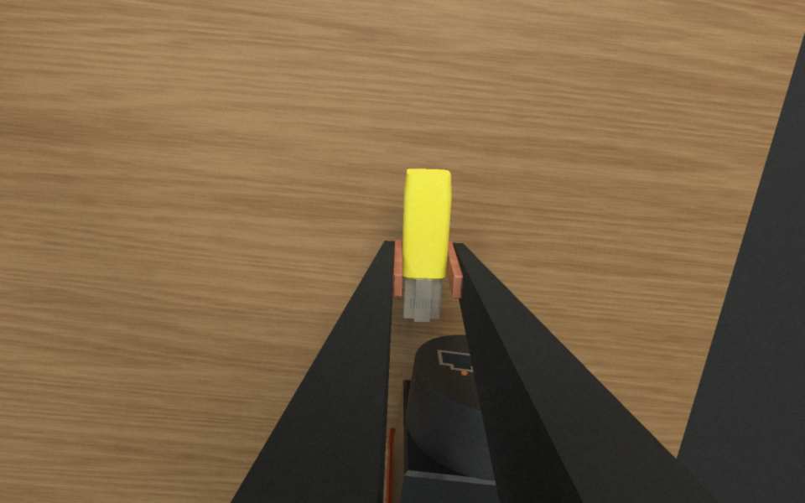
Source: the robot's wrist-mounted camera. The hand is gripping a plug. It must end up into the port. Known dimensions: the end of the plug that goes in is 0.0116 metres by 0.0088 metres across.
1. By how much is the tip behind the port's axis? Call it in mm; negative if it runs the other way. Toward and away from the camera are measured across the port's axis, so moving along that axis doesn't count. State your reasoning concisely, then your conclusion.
Tip at [421, 314], port at [460, 359]
Gap along the axis ≈ 11.4 mm
Pushed straight in, it lands at [416, 345]
Its miss has a component of 5.1 px away from the viewer
Scale that way ≈ 1.41 px/mm
Offset = 5.1 / 1.41 = 3.6 mm
Answer: 3.6
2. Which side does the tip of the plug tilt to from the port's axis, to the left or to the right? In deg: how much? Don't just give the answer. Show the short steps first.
Tip at [421, 314]
30 mm back along its center line: [425, 227]
If it were straight, that would be at [435, 226]
The difference has a component of 8.9 px to the left
At about 3.21 px/mm, that's 8.9 / 3.21 = 2.8 mm
Its rear end leans asin(2.8 / 30) = 5° that way, so its tip points to the right
Answer: Right, 5 degrees
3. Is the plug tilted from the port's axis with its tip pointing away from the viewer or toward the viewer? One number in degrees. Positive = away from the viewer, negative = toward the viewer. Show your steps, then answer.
If it were straight, the plug would be seen about 67° from end-on
It's seen about 62° from end-on
Its rear end leans 67 - 62 = 5° toward the viewer, so its tip points away from the viewer
Answer: 5
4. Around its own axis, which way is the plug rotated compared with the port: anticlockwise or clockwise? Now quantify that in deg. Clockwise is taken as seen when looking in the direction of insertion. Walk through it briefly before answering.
Across its tip, its midline runs from [403, 314] to [438, 315]
Matched to the port, that would run from [403, 314] to [438, 315]
So it's rolled about 0°
Answer: 0 degrees
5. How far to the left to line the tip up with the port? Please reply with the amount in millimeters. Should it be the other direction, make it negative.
-15.1
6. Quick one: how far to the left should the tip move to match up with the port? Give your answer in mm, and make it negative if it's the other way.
-15.1
